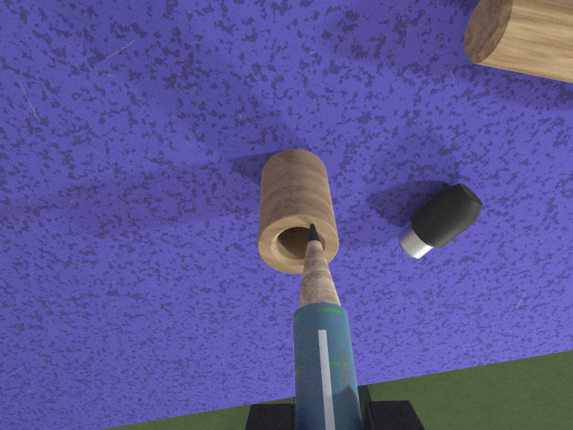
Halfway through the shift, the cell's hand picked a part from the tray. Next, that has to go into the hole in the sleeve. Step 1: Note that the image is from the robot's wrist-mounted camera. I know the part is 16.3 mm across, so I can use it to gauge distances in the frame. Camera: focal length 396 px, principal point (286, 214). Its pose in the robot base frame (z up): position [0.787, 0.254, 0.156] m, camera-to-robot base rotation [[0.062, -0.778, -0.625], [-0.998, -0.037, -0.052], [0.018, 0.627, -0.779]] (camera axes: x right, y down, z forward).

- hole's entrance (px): (298, 246)
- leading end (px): (312, 225)
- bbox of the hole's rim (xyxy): [275, 229, 320, 262]
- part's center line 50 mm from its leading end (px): (323, 361)
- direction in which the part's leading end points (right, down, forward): [-0.02, -0.73, 0.68]
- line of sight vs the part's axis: 48°
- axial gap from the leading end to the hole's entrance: 0.3 mm
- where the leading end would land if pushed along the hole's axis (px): (312, 224)
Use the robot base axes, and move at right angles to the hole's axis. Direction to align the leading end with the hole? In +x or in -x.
-x
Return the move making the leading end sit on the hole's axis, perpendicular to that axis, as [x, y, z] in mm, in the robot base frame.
[-11.1, 4.2, 0.0]
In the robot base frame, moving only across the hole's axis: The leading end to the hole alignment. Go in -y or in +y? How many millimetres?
+y, 4.2 mm
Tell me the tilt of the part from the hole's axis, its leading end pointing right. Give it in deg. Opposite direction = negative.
1
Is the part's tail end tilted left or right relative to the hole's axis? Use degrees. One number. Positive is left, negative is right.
1
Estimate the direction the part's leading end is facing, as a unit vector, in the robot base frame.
[0.14, 0.01, -0.99]
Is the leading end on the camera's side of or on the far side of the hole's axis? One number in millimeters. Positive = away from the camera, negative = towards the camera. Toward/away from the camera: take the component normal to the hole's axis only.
-10.3
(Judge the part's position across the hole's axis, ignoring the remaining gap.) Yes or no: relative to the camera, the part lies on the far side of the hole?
No
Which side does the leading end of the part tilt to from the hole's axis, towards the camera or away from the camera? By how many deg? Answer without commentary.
towards, 8°
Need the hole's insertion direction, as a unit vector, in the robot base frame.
[0.00, 0.00, -1.00]
